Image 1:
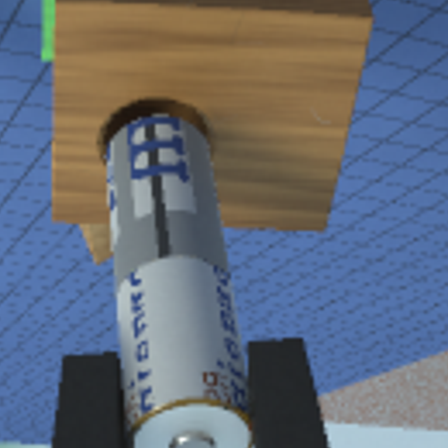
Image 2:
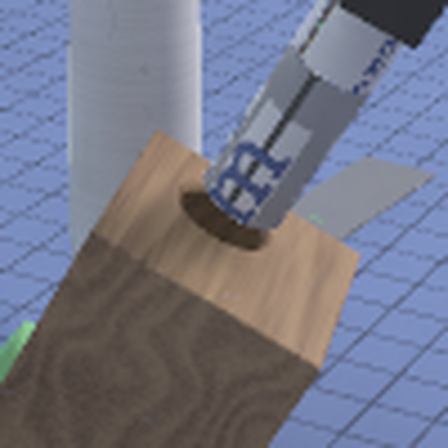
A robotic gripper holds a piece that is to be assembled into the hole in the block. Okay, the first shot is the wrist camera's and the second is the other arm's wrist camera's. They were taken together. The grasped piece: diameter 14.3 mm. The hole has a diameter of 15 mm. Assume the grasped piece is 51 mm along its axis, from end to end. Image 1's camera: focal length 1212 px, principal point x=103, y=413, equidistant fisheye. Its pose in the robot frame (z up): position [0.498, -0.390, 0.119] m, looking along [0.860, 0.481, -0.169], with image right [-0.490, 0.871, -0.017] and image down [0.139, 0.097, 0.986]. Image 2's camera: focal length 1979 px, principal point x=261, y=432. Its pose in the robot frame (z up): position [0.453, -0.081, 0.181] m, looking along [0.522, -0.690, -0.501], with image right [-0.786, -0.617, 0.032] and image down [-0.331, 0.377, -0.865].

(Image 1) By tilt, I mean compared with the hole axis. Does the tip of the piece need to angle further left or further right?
Further right
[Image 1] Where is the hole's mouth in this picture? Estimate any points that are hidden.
x=156, y=143
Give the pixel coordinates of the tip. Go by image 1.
x=157, y=155
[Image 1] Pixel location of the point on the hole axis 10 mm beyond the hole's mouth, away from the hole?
x=159, y=190
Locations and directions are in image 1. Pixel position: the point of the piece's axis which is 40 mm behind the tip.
x=183, y=373
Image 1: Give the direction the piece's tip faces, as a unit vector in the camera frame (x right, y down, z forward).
[-0.05, -0.78, 0.63]
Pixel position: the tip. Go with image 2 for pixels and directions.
x=241, y=200
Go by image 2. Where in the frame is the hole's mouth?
x=224, y=215
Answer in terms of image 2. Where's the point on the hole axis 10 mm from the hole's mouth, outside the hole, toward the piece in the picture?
x=255, y=166
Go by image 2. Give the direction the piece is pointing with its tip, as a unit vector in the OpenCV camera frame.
[-0.50, 0.67, 0.54]
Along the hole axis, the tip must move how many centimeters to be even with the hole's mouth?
0.38 cm
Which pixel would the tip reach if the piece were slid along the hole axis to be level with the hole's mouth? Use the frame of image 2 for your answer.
x=230, y=218
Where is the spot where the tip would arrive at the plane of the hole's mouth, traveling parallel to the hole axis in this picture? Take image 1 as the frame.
x=156, y=137
